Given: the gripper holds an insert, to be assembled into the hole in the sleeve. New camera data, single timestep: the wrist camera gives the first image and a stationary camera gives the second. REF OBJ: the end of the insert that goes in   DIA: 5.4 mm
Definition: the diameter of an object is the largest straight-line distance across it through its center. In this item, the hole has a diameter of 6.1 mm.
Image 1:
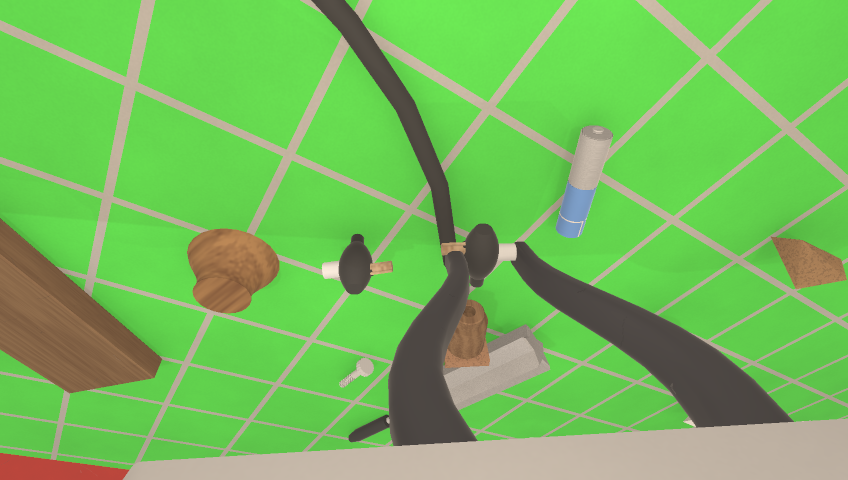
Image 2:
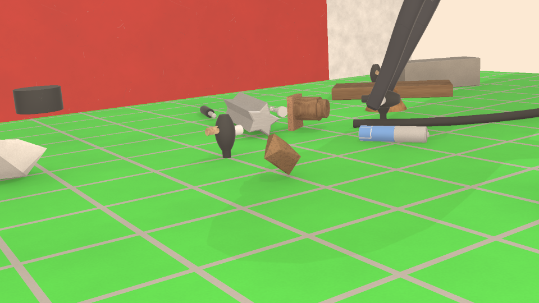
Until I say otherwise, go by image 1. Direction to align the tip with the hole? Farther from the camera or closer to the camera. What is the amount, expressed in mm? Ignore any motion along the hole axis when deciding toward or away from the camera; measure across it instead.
Farther, 7.3 mm

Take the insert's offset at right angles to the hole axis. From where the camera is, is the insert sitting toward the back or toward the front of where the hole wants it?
front

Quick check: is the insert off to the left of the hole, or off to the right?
It's off to the right.

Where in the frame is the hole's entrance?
[468, 311]

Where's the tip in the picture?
[476, 282]

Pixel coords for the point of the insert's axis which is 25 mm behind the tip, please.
[483, 234]

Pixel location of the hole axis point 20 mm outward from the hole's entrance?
[472, 280]

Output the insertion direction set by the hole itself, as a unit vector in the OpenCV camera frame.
[-0.01, 0.73, 0.68]

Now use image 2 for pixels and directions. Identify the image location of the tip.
[362, 98]

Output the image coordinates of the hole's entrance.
[327, 108]

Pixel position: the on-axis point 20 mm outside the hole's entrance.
[352, 108]

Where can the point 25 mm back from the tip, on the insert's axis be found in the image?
[396, 98]

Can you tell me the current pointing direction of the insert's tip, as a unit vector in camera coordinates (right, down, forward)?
[-0.91, -0.04, 0.41]

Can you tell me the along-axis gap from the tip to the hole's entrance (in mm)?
27.2 mm

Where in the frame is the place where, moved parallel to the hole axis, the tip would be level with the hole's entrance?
[326, 98]

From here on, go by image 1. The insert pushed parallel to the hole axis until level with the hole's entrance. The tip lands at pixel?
[470, 325]
